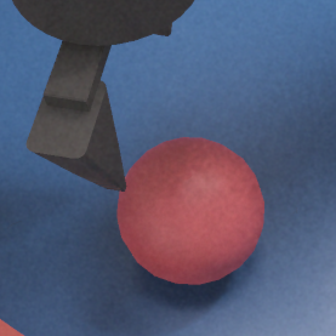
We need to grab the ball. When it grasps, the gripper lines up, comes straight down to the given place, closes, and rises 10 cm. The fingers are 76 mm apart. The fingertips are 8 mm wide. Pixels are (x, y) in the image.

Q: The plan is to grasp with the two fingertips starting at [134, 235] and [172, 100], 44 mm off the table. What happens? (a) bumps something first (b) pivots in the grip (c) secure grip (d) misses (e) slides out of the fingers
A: a
